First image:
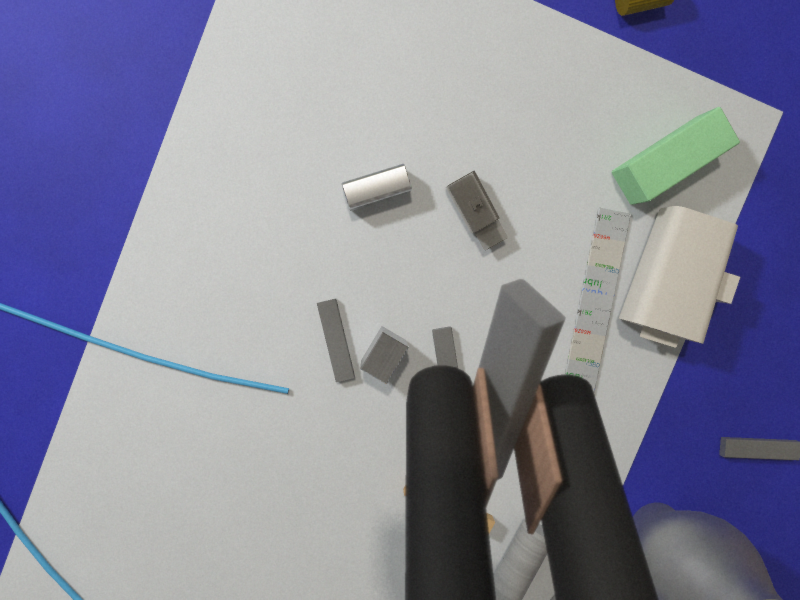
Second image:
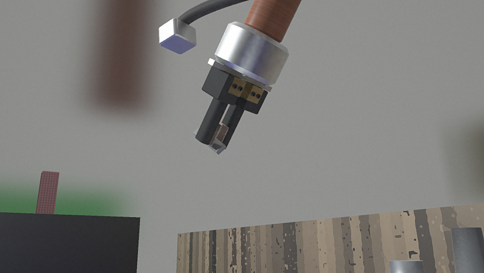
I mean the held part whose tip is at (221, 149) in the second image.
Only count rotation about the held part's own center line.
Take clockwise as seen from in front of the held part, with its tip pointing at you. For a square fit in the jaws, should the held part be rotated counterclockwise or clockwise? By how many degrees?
Counterclockwise, 31.3°
